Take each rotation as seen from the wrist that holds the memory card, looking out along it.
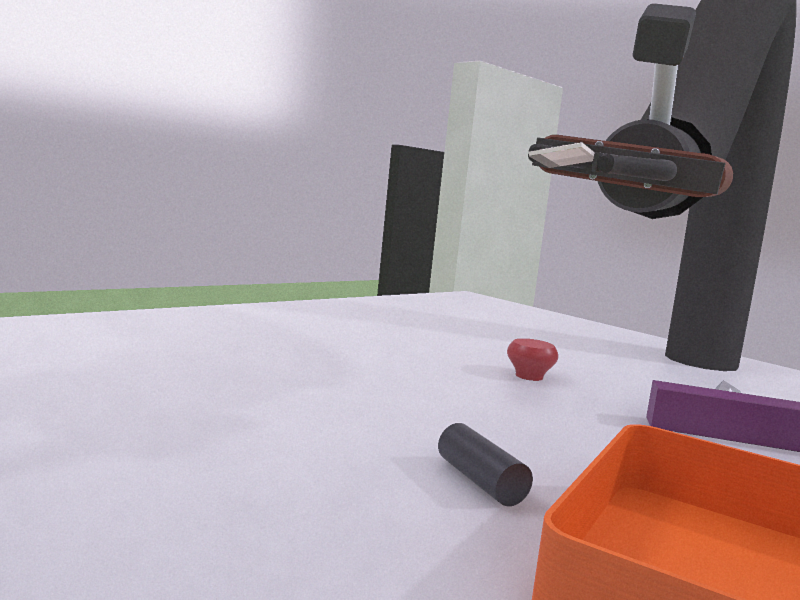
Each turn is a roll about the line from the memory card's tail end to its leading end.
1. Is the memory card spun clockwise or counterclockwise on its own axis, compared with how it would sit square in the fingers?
clockwise
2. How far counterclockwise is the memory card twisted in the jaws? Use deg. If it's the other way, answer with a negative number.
-17
